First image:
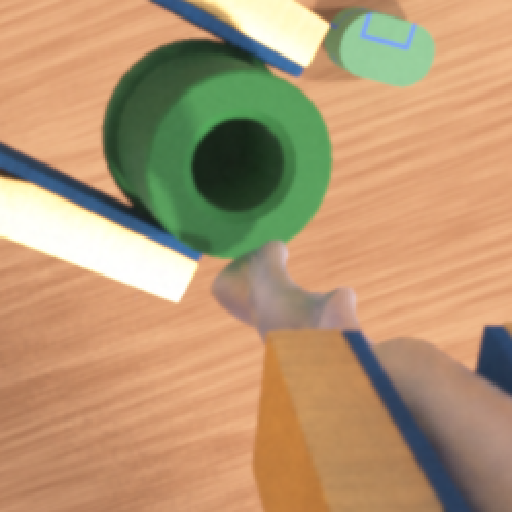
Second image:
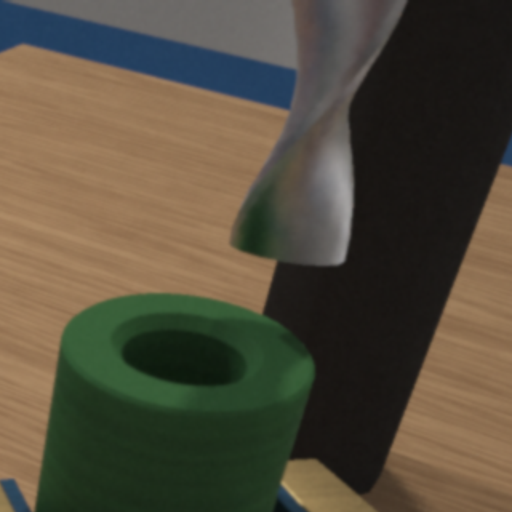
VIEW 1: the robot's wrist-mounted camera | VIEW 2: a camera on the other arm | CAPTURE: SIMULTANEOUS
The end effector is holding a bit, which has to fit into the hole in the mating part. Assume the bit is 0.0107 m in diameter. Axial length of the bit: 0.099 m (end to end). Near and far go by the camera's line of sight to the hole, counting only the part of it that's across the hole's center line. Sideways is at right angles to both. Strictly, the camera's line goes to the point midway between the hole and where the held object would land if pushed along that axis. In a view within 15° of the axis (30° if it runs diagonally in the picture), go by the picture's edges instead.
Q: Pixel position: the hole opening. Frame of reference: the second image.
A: (186, 347)

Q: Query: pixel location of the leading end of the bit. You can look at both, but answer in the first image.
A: (248, 272)

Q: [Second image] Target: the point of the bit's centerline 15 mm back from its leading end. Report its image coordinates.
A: (323, 91)

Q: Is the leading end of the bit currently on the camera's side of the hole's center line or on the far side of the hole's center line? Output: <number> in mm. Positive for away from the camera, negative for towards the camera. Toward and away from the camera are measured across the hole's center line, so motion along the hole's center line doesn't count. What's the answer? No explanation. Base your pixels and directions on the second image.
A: 9.8

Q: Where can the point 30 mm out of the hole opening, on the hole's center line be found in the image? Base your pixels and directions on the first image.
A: (298, 209)

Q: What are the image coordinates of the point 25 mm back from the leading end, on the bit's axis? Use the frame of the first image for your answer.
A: (305, 318)

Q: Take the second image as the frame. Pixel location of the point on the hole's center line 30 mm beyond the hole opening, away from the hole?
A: (263, 13)

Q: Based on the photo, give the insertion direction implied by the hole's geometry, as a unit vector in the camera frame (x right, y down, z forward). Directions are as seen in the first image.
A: [-0.06, -0.32, 0.94]

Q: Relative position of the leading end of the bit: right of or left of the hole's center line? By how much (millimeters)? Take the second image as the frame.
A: 6.7 mm right

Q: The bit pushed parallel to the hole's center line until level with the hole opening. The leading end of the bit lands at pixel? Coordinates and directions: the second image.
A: (268, 314)

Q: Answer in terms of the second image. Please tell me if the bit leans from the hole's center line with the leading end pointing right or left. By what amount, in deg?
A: 2 degrees right

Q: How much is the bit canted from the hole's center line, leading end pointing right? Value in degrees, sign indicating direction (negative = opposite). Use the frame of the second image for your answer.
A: 2

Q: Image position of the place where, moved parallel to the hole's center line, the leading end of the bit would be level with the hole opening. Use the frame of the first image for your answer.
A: (237, 260)

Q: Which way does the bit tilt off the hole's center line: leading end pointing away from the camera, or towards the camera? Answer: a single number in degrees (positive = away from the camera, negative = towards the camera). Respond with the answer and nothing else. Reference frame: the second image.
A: 0

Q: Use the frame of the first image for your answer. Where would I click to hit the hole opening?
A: (239, 166)

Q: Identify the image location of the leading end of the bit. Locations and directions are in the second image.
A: (285, 251)
